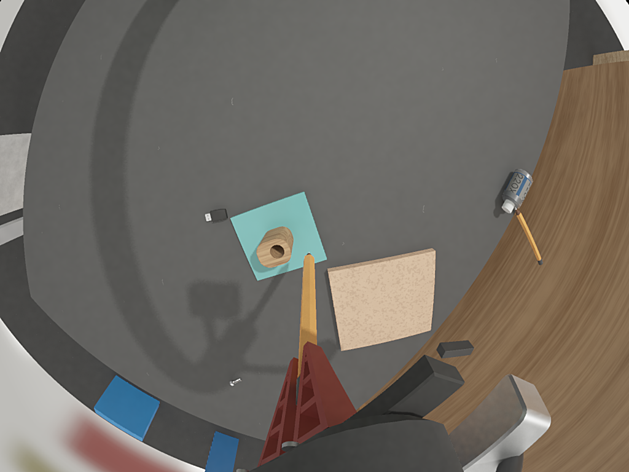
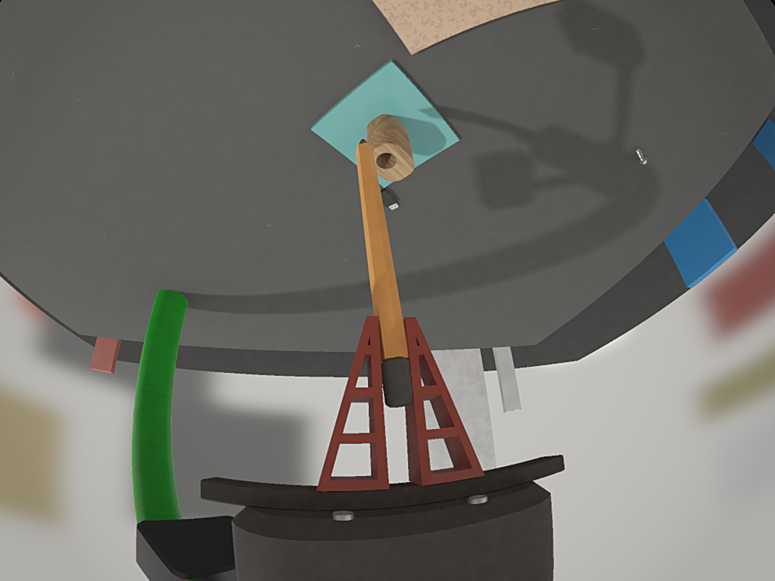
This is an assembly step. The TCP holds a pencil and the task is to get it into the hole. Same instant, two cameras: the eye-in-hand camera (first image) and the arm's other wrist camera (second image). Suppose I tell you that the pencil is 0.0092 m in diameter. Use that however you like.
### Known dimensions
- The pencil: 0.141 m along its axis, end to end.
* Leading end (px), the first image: [309, 252]
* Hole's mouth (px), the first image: [277, 251]
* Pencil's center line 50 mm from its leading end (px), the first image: [308, 284]
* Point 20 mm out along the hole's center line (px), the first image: [274, 260]
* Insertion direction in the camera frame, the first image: [-0.02, -0.31, 0.95]
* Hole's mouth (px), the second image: [386, 161]
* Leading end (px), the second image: [362, 138]
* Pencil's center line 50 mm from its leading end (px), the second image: [370, 192]
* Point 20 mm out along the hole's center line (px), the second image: [388, 179]
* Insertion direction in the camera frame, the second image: [-0.05, -0.87, 0.49]
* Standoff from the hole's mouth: 12.0 mm
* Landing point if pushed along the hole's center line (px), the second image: [362, 128]
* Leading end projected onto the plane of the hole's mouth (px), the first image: [308, 247]

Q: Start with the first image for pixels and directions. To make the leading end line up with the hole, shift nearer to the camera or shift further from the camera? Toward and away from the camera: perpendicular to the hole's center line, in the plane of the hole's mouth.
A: Further

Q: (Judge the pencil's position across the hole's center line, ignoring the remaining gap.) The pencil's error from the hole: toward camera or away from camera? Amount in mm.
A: Toward camera, 8.5 mm.

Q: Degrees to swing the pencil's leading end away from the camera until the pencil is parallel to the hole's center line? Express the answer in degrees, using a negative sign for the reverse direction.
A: 4

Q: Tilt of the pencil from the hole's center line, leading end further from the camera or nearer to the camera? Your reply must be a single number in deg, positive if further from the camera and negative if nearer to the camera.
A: -4

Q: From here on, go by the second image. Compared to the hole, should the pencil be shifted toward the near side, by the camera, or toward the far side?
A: Toward the far side, 26.1 mm.

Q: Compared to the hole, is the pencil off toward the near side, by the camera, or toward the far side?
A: Toward the near side, 26.1 mm.
